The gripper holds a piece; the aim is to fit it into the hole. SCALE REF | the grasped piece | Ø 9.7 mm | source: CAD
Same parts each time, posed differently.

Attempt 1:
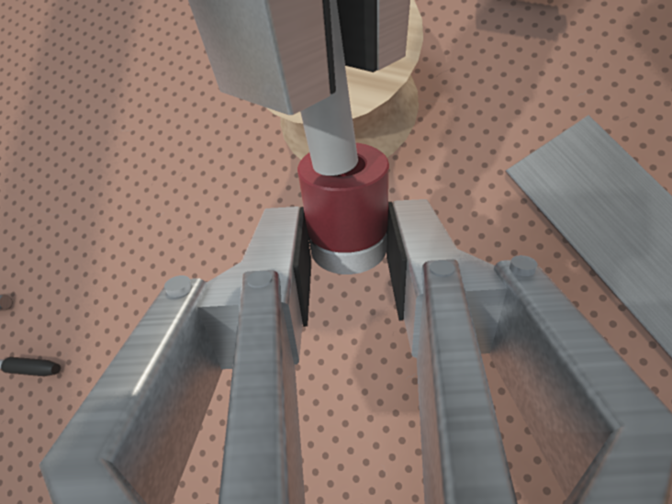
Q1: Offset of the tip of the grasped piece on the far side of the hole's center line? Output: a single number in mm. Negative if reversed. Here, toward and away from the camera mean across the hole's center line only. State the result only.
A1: -5.7
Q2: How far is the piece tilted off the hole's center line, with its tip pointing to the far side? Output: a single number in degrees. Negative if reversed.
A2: 1
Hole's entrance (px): [342, 163]
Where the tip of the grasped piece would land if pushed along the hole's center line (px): [336, 177]
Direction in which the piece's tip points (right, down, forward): [0.14, 0.66, 0.74]

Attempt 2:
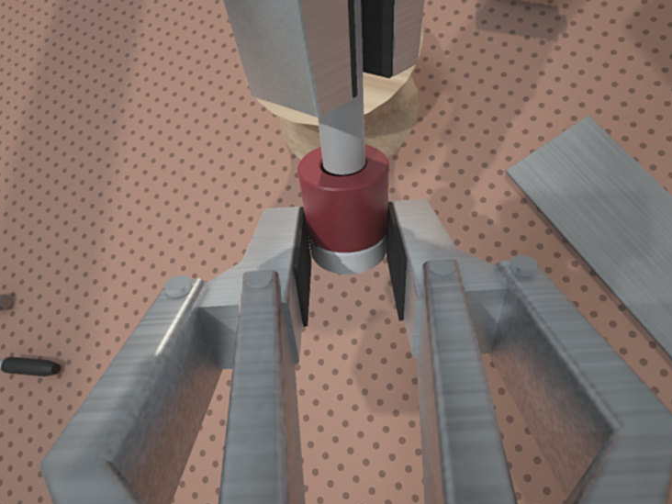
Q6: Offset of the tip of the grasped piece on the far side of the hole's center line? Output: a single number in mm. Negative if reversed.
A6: -0.1
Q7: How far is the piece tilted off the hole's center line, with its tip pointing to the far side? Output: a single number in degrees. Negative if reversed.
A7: 0
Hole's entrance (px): [342, 163]
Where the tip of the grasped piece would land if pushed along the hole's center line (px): [344, 163]
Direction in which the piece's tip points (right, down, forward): [0.05, 0.69, 0.73]

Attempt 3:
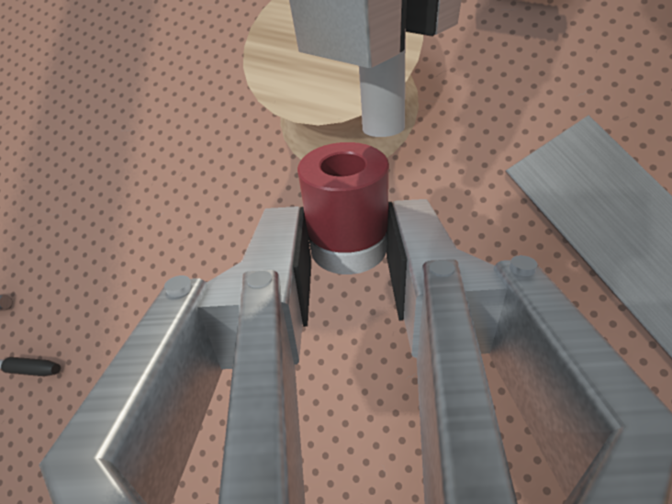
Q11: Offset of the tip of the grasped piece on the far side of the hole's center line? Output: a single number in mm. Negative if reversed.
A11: 6.7
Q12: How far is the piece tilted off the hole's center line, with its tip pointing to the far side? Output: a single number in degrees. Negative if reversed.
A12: -3
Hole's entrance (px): [342, 163]
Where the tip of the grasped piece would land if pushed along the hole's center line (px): [383, 147]
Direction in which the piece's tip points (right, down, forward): [0.09, 0.72, 0.69]

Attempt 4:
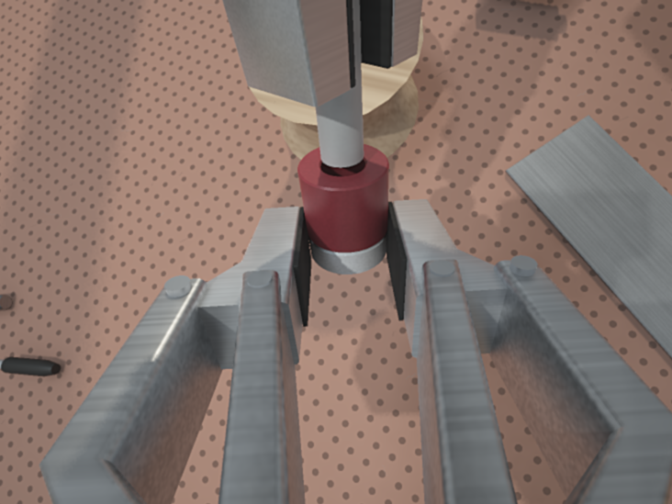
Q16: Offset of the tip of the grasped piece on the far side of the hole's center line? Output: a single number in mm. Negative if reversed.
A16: 0.0
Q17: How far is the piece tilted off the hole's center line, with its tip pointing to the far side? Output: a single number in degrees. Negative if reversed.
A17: 0
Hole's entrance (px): [342, 163]
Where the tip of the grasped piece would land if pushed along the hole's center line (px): [342, 163]
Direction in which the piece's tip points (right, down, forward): [0.05, 0.68, 0.73]

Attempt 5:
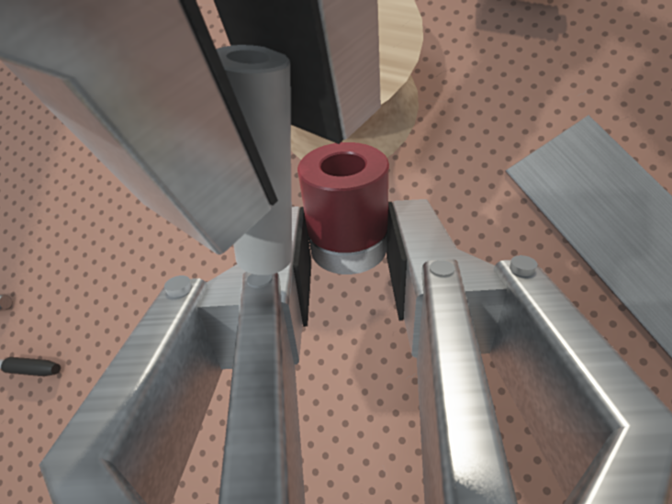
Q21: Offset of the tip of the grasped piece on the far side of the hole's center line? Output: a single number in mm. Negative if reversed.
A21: -29.0
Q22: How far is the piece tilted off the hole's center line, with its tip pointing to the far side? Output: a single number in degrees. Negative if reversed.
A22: 0
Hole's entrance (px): [342, 163]
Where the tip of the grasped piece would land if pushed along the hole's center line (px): [265, 259]
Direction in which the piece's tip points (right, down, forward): [-0.09, 0.70, 0.70]

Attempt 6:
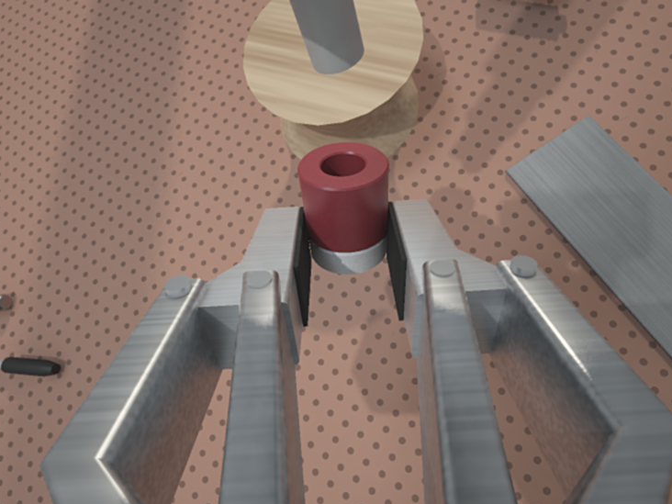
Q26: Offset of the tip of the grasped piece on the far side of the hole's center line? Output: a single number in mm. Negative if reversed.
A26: -4.3
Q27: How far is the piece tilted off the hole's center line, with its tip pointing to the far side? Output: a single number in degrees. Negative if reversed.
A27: 15
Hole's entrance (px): [342, 163]
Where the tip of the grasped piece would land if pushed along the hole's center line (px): [345, 173]
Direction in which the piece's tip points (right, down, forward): [0.25, 0.45, 0.86]

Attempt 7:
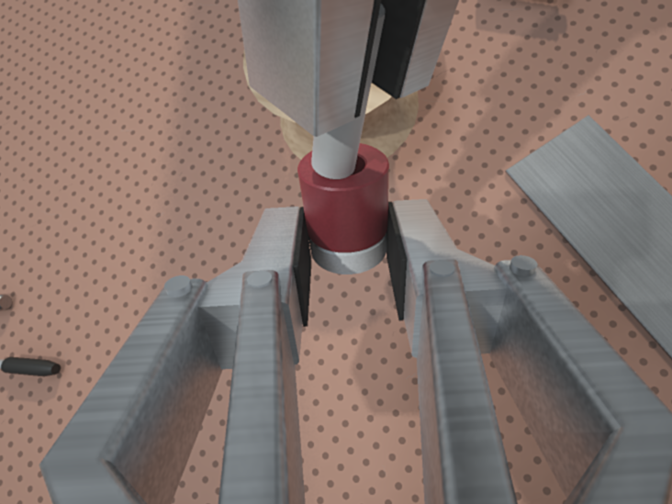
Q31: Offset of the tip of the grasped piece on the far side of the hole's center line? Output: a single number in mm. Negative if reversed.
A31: -2.4
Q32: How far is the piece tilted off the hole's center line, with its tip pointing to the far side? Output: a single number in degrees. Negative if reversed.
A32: 9
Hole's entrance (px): [342, 163]
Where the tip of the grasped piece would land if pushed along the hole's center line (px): [333, 169]
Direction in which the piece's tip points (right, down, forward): [-0.15, 0.56, 0.81]
